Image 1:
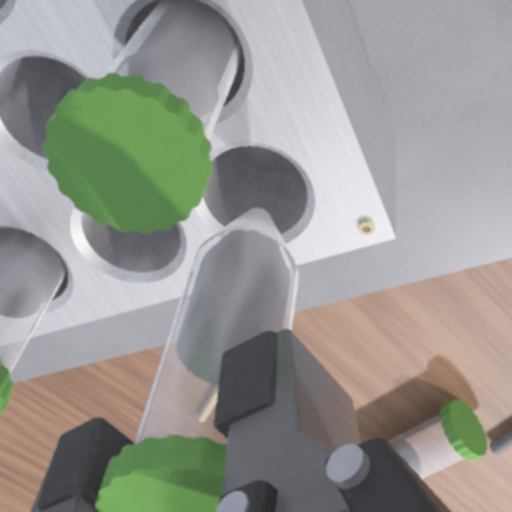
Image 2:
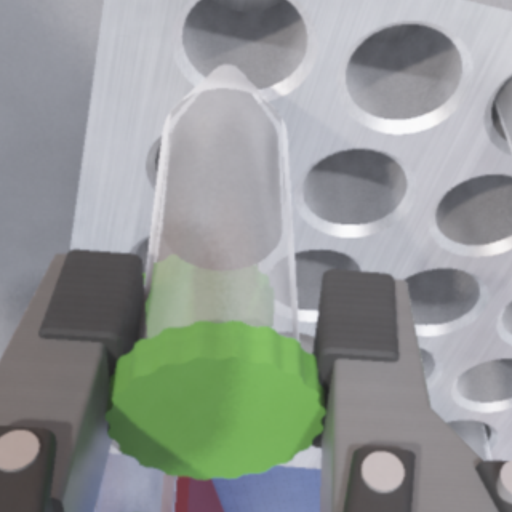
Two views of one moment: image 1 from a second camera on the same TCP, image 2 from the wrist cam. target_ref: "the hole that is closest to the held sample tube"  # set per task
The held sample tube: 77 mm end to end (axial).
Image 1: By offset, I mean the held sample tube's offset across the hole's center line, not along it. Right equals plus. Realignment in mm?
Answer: -2.2 mm

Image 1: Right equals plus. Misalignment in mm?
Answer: 2.2 mm

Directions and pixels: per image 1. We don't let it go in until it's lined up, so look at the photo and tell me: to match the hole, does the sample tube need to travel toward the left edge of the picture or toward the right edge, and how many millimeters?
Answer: Toward the left edge, 2.2 mm

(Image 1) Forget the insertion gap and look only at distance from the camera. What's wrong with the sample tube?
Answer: Too close to the camera.

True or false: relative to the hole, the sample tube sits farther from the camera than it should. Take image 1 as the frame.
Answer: False
